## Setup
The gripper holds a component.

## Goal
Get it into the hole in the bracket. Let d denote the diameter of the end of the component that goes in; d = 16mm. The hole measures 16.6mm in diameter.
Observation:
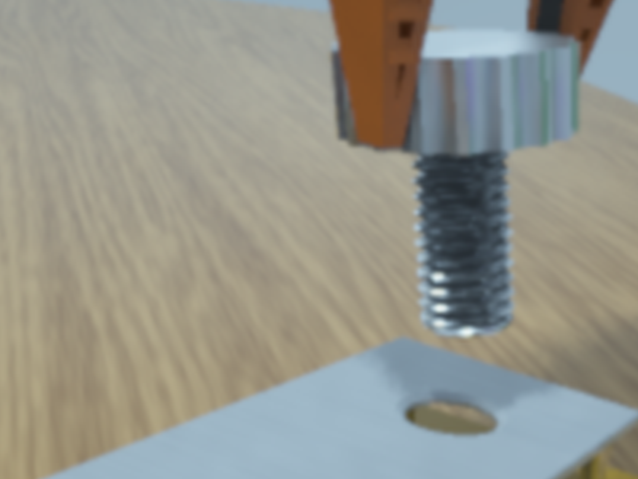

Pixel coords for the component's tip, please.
(468, 322)
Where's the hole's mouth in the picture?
(452, 412)
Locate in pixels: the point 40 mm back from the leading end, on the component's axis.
(457, 82)
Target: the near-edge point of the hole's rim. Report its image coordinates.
(449, 431)
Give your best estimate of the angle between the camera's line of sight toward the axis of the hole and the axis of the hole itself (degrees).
68 degrees
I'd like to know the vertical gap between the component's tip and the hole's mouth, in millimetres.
16.9 mm
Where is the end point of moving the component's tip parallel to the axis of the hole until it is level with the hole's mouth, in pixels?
(455, 414)
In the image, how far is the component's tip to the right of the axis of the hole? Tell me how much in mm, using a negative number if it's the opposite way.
0.7
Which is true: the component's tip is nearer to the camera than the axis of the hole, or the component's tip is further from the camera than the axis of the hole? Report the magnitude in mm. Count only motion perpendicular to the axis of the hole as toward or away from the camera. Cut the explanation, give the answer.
Nearer, 0.8 mm
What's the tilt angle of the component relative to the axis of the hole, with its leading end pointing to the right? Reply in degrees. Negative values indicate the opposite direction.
10
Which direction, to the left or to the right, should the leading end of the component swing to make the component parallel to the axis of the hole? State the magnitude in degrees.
Left, 10 degrees
